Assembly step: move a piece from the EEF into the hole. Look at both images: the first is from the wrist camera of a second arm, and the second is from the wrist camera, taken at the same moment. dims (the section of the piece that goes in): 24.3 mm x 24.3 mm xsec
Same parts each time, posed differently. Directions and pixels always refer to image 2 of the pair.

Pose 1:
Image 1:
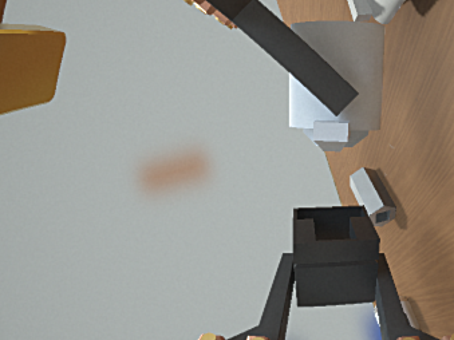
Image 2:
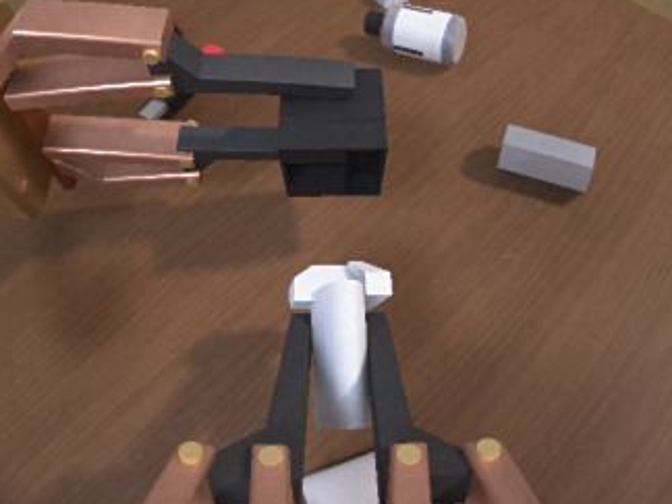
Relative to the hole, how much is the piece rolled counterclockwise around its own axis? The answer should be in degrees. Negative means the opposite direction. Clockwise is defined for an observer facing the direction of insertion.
-12
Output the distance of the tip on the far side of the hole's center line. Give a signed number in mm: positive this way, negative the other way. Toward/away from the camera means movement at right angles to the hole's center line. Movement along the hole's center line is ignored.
0
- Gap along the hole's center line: 29 mm

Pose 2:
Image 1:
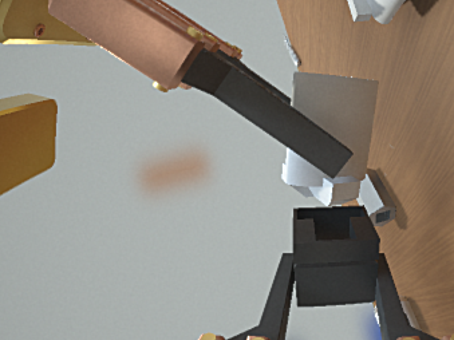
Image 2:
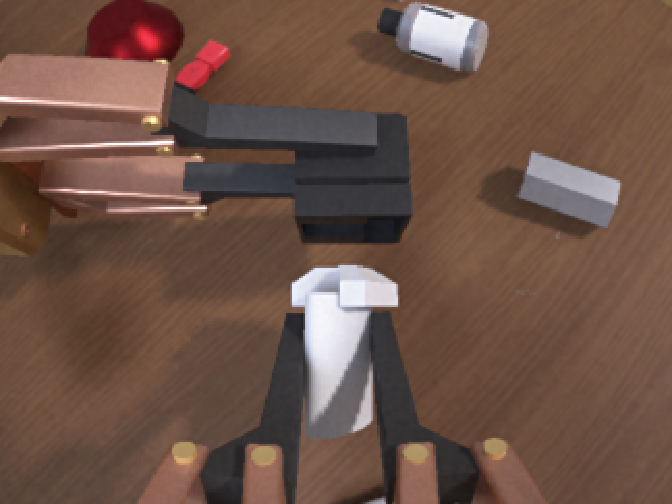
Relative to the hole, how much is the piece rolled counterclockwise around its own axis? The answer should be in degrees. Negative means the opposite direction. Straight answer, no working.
+26
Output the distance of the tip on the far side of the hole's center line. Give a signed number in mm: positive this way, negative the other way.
-3
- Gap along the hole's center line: 11 mm

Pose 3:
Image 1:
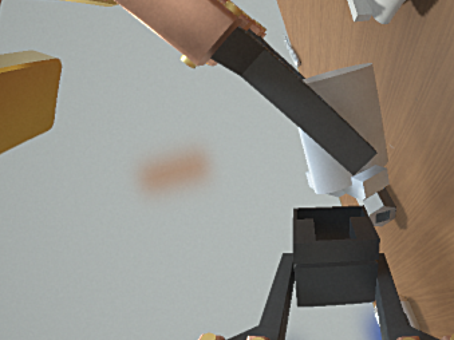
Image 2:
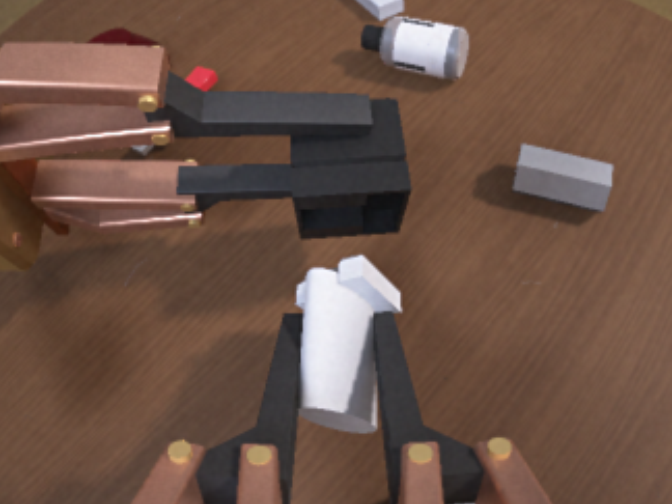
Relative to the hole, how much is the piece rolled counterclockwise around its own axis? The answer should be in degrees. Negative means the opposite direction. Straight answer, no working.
+29
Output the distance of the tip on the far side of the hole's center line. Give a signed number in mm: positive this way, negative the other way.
+9
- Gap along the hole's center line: 13 mm
